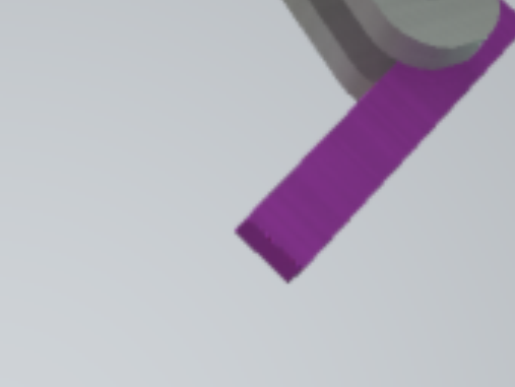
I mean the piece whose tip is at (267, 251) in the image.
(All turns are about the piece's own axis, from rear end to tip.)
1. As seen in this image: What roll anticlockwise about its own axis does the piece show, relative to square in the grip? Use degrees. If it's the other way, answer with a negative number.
-8
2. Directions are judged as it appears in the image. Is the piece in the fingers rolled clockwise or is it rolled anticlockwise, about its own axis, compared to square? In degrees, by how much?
clockwise, 8°
